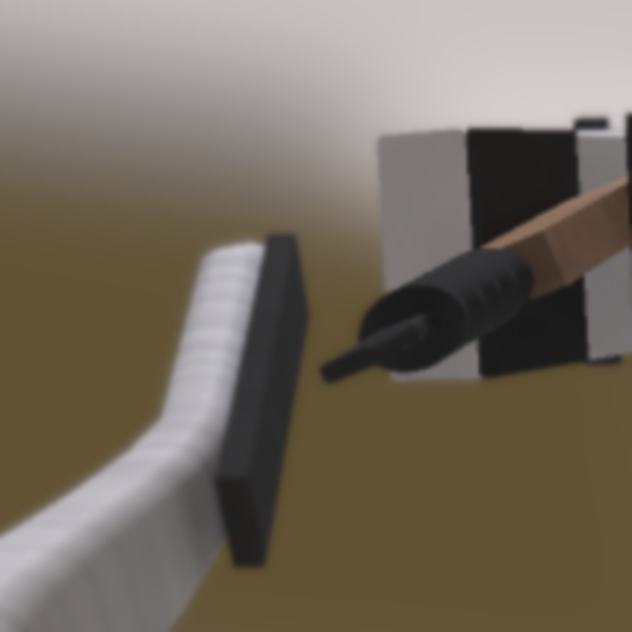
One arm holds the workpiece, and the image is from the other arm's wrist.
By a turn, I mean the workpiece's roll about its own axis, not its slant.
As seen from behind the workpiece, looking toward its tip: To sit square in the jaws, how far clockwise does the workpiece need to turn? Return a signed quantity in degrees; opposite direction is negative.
-17
